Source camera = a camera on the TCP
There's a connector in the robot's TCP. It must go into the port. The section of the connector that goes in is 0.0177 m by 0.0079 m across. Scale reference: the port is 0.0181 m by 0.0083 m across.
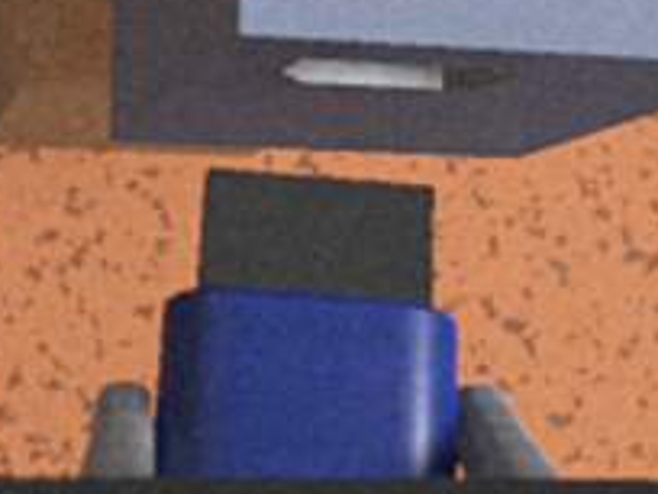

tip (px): (314, 188)
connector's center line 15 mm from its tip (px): (306, 379)
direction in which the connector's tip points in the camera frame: [0.08, -0.93, 0.37]
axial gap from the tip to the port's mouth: 9.8 mm
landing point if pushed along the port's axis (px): (312, 67)

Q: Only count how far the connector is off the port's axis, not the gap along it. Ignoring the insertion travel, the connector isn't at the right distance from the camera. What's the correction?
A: Move it farther from the camera.

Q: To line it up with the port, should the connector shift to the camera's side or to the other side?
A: the other side

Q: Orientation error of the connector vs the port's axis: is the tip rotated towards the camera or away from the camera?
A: away

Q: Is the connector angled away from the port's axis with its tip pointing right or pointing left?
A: right

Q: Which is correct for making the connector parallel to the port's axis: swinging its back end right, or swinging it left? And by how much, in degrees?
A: 3 degrees right

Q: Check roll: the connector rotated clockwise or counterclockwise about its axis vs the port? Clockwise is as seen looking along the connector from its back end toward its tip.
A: counterclockwise

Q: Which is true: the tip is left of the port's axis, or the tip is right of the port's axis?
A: left

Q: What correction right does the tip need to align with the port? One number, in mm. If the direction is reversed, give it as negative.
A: 6.4
